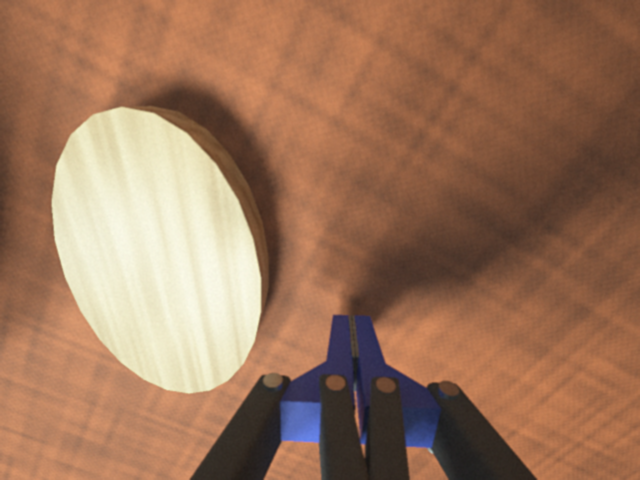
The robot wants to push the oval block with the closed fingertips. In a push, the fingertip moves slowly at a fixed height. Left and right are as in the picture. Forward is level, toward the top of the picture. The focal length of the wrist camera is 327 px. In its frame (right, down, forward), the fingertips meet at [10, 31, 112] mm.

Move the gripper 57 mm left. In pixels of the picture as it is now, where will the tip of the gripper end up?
[185, 328]

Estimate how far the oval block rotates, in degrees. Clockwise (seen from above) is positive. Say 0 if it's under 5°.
29
